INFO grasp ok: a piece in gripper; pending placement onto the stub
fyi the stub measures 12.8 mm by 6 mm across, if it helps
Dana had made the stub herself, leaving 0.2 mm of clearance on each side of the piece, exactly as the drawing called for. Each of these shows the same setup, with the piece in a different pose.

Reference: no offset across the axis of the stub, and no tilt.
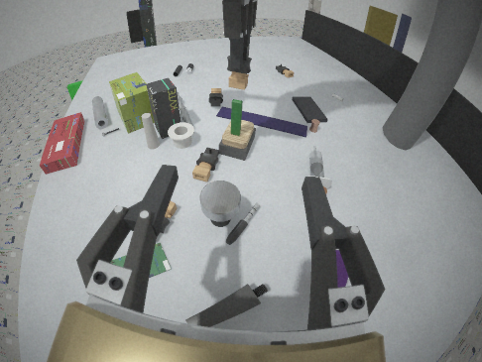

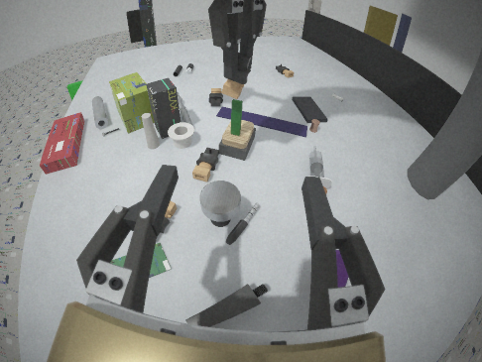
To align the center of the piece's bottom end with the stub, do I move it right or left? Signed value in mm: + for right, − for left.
7.9
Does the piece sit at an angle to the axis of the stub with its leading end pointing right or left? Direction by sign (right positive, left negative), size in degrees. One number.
-12
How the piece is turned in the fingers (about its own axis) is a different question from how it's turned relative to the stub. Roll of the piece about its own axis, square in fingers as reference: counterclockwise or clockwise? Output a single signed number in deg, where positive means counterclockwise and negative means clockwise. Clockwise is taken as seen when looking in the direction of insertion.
17
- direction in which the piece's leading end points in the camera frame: [-0.21, 0.68, 0.70]

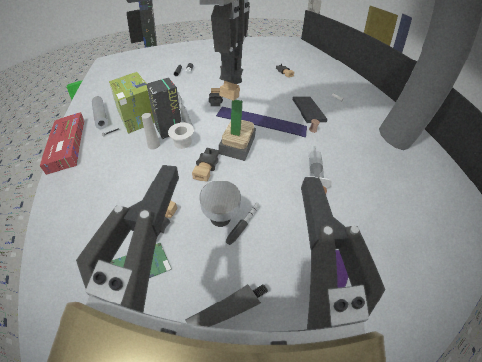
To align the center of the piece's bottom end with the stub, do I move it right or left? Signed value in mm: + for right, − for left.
9.9
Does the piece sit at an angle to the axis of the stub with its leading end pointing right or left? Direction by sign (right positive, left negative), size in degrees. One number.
-3
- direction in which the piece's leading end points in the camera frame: [-0.06, 0.79, 0.61]

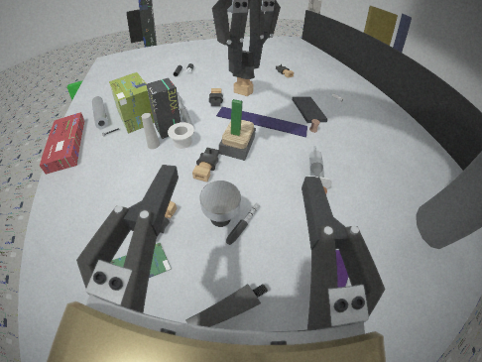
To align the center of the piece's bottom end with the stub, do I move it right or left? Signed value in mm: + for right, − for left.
-6.8
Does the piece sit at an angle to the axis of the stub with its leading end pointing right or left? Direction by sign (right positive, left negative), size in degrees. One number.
3
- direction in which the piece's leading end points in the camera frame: [0.03, 0.81, 0.59]

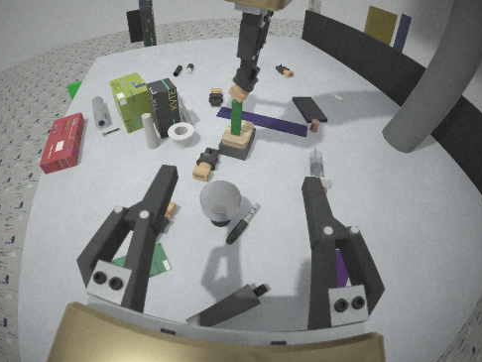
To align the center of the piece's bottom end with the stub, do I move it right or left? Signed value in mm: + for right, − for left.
0.6
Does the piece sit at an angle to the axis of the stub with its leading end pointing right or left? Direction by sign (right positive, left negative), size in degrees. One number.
-17
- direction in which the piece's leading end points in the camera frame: [-0.28, 0.51, 0.81]

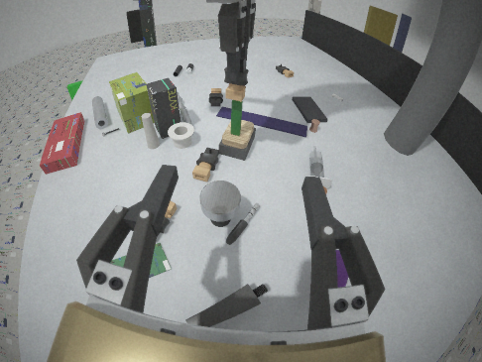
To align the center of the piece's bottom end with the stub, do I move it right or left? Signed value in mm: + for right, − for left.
2.5
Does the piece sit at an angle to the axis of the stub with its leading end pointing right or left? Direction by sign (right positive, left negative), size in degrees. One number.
0
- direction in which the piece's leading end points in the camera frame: [0.00, 0.73, 0.68]

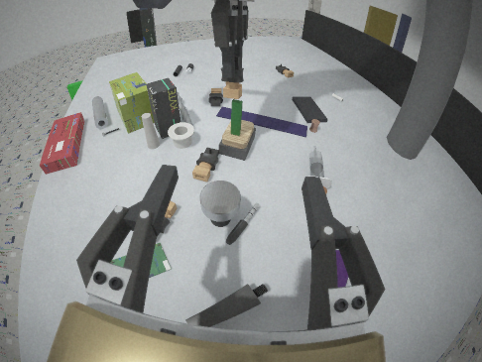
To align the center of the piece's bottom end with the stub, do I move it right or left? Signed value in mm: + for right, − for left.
5.9
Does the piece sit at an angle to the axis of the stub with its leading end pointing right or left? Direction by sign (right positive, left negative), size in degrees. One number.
3
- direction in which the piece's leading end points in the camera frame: [0.04, 0.82, 0.57]

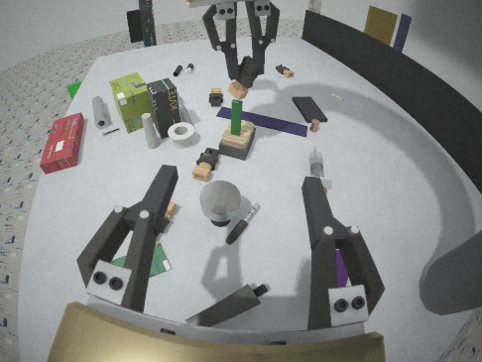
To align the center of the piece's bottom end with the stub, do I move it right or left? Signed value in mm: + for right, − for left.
1.7
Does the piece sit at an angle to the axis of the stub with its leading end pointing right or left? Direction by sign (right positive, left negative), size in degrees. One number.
-18
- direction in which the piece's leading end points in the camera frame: [-0.31, 0.61, 0.73]
